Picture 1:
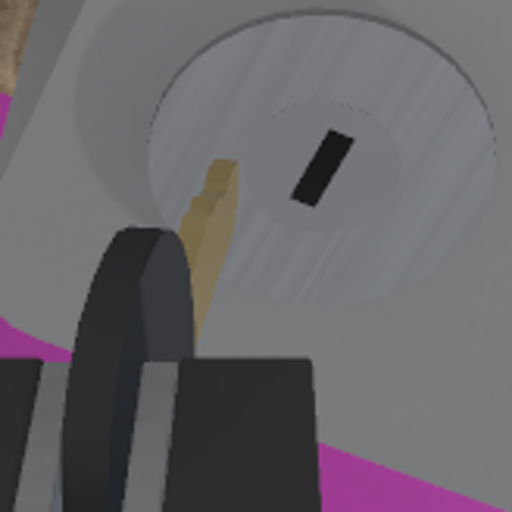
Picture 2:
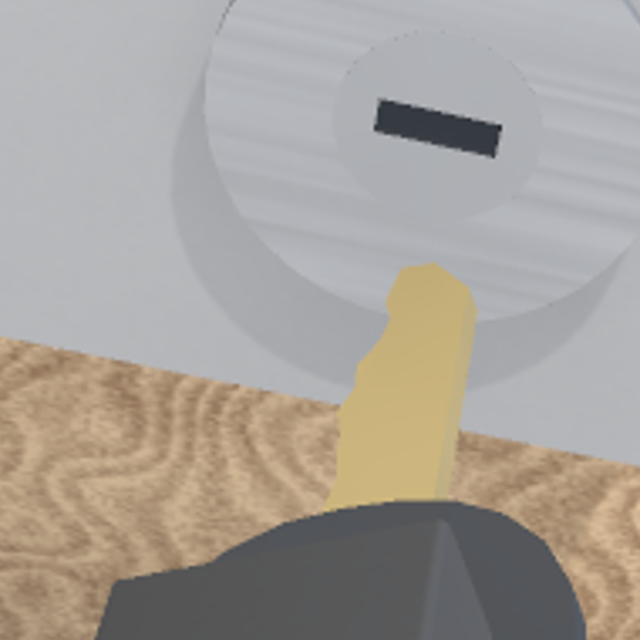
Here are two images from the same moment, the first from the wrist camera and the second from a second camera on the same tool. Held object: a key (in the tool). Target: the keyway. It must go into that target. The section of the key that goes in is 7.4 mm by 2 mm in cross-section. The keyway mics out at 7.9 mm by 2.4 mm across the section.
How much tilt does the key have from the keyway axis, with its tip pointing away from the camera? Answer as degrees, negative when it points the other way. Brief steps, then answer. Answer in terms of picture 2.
If it were straight, the key would be seen about 33° from end-on
It's seen about 41° from end-on
Its rear end leans 41 - 33 = 8° away from the camera, so its tip points towards the camera
Final answer: -8
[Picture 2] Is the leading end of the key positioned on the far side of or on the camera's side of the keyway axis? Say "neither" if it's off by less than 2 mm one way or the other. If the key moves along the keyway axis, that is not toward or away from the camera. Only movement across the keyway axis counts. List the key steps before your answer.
Picture 2: tip at x=423, y=276, keyway at x=437, y=128
Picture 1: tip at x=227, y=171, keyway at x=322, y=168
Let g be the gap along the axis, d the offset away from picture 2's camera, and s the offset to the right in picture 2
s ≈ 0.8 mm
In picture 2 it looks 9.4 mm out along the axis: 0.49 g + 0.87 d = 9.4
In picture 1 it looks 0.3 mm out along the axis: 0.56 g - 0.35 d + 0.75 s = 0.3
Solving: g = 4.6 mm, d = 8.2 mm
Final answer: Far side
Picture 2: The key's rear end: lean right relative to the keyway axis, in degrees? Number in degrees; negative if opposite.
0
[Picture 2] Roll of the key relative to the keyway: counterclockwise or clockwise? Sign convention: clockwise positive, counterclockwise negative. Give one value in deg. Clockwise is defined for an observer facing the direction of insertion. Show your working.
Across its tip, its midline runs from x=406, y=279 to x=439, y=274
Matched to the keyway, that would run from x=406, y=273 to x=440, y=280
So it's rolled about 27° counterclockwise
Final answer: -27
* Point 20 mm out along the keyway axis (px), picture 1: x=320, y=314
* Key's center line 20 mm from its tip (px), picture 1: x=179, y=308
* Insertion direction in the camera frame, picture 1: [-0.01, -0.61, 0.79]
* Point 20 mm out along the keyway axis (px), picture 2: x=404, y=300
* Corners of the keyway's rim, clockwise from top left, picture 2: x=379, y=97, x=502, y=125, x=495, y=158, x=373, y=131
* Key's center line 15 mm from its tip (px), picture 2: x=392, y=440
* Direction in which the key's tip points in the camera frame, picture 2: [0.05, -0.73, 0.69]
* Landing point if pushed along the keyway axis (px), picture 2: x=430, y=238
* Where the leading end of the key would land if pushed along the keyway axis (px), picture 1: x=229, y=140
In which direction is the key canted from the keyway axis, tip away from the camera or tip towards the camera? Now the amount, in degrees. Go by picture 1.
3° away
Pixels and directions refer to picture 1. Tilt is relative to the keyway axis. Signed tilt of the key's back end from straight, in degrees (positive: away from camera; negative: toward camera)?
-3°
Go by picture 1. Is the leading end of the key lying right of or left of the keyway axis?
Left
